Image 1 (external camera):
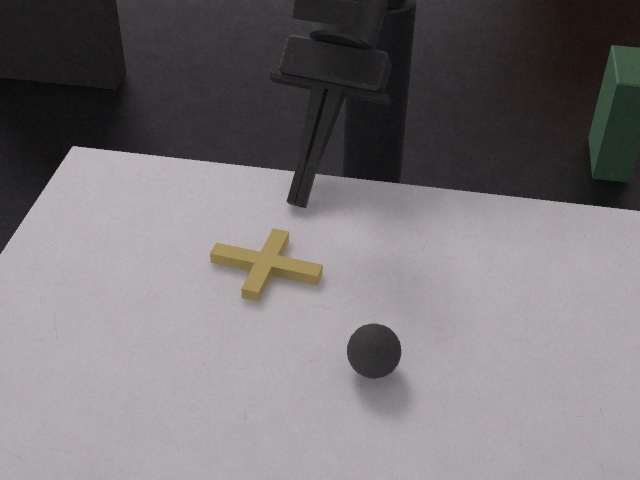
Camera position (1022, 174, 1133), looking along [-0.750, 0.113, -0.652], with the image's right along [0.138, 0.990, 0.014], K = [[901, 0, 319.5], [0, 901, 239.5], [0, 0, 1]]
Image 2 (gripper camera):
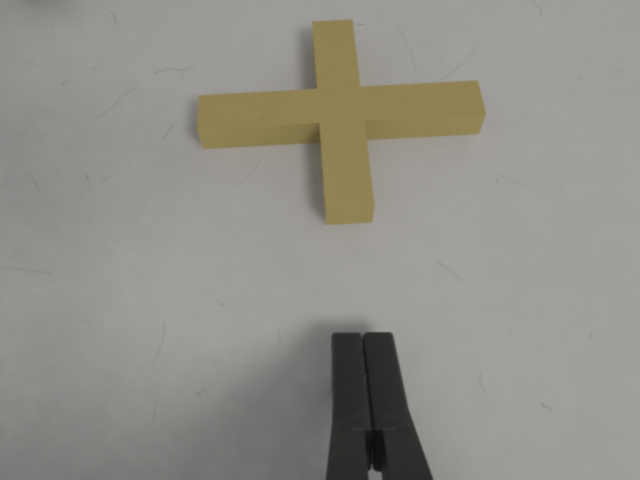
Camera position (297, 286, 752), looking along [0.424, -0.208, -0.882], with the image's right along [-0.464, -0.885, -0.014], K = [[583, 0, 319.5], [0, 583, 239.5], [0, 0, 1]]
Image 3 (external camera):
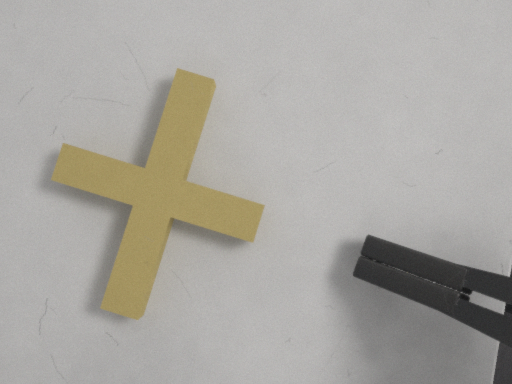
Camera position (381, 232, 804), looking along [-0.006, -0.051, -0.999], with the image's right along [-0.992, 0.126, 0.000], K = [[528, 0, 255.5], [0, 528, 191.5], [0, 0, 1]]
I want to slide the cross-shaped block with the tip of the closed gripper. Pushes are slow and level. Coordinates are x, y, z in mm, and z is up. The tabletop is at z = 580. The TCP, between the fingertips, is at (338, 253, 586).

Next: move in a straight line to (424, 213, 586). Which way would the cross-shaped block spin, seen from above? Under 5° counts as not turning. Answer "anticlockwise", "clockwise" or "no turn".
no turn
